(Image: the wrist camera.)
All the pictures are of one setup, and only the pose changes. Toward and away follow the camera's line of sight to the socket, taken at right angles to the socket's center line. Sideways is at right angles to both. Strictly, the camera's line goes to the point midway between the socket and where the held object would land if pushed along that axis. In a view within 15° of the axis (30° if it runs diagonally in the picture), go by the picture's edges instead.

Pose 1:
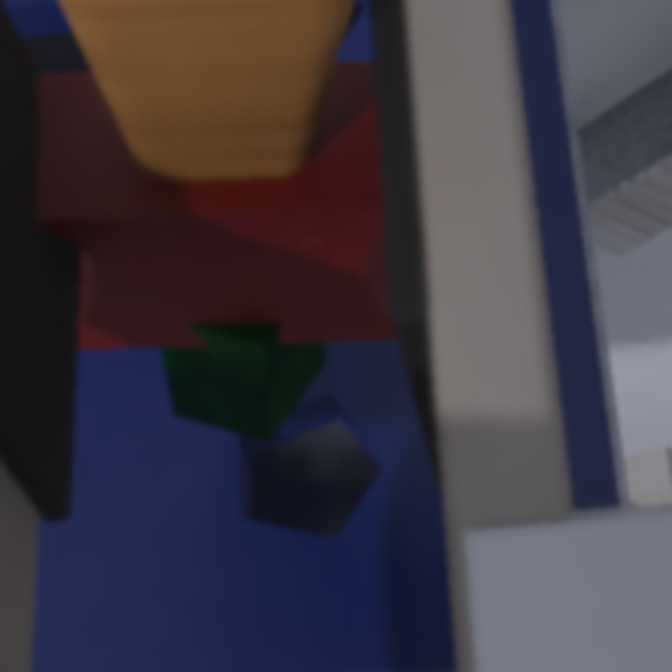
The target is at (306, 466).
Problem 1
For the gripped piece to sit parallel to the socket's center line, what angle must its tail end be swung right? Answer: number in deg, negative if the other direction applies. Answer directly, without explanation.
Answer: -7
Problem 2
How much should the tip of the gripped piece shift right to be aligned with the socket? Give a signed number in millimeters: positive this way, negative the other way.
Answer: 2.1
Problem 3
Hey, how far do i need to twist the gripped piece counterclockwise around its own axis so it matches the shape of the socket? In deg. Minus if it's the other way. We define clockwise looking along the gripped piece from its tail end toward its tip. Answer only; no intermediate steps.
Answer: 0
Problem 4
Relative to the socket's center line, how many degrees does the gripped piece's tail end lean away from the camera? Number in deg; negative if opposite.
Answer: -9
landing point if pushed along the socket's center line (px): (265, 426)
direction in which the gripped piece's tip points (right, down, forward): [0.06, 0.46, 0.89]

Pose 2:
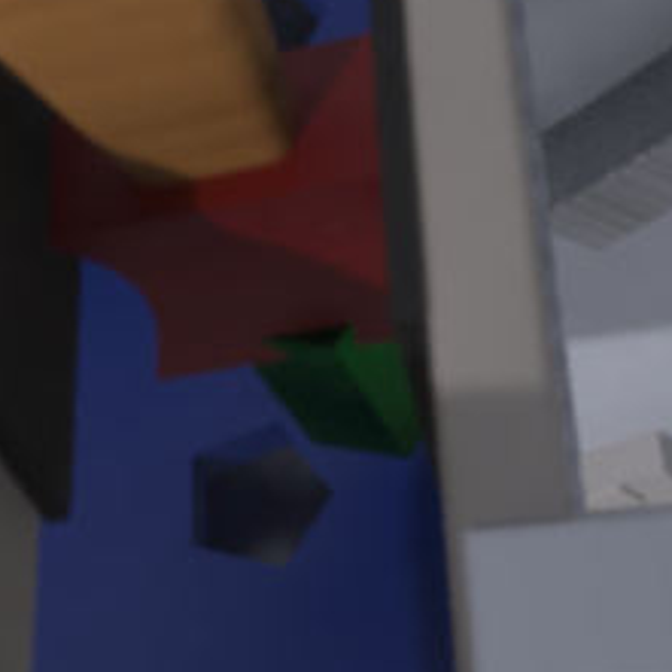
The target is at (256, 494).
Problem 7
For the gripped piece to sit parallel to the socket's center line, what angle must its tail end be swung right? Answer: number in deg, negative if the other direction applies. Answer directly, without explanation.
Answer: 6
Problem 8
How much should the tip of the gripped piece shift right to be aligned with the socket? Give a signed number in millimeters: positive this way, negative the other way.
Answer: -14.2
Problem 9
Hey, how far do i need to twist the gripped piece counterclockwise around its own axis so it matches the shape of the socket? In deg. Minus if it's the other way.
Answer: 0
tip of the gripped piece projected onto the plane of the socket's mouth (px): (400, 445)
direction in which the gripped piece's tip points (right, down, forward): [0.36, 0.49, 0.79]

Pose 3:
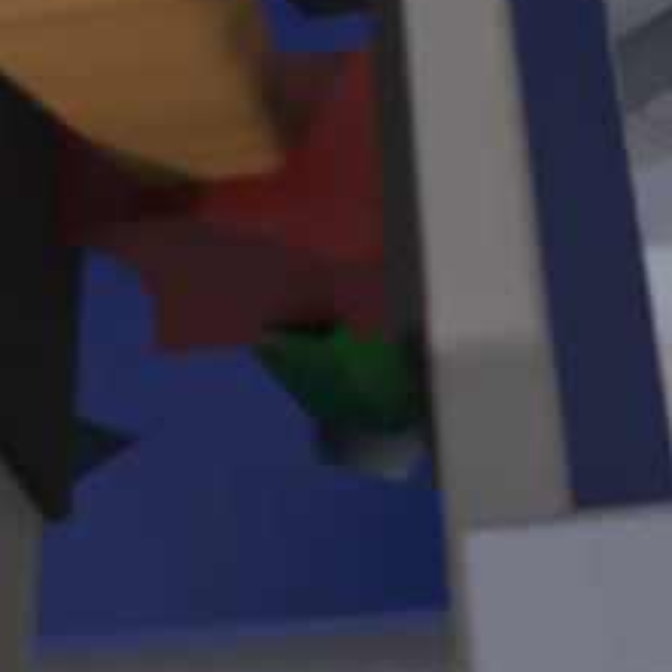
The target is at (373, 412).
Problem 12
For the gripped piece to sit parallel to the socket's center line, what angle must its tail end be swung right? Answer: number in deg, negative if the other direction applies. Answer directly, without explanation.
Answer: 8
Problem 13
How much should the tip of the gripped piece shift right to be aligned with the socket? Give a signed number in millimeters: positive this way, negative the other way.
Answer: -1.8
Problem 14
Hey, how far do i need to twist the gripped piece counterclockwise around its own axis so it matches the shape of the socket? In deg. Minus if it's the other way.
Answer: 5
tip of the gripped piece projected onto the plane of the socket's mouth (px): (402, 441)
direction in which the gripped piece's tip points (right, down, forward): [0.35, 0.44, 0.82]

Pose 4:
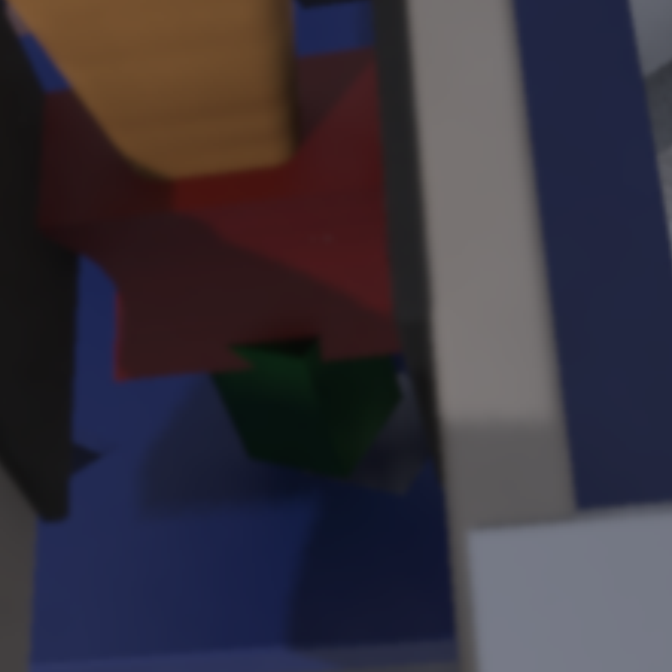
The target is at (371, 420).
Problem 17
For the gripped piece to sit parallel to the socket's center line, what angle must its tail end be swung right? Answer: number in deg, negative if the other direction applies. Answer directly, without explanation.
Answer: 0
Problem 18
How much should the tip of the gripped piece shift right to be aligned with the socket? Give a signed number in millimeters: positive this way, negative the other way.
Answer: 4.2
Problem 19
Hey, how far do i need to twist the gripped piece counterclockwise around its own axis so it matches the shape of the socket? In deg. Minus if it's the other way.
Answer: 0
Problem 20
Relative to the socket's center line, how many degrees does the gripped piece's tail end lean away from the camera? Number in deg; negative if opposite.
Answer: 0
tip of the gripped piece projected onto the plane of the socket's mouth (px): (322, 421)
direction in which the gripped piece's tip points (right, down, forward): [0.23, 0.54, 0.81]

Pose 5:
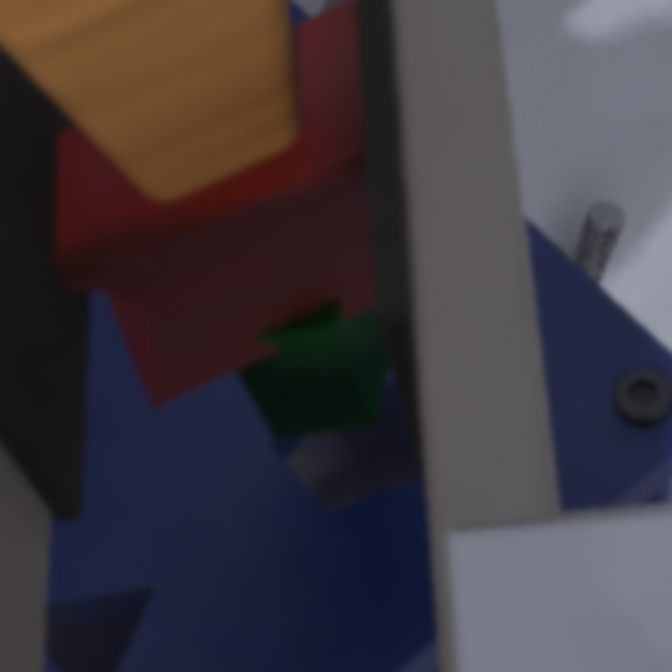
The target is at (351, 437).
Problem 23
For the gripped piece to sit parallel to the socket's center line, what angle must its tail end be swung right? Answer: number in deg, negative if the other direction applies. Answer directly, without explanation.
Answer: 2
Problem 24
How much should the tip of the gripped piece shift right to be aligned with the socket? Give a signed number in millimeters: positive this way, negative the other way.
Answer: 0.6
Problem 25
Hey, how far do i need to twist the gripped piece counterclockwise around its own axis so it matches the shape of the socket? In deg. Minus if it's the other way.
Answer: 15
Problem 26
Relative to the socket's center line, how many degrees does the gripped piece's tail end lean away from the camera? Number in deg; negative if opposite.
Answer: -5
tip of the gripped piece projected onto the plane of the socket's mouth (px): (340, 425)
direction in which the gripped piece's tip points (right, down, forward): [0.24, 0.46, 0.86]
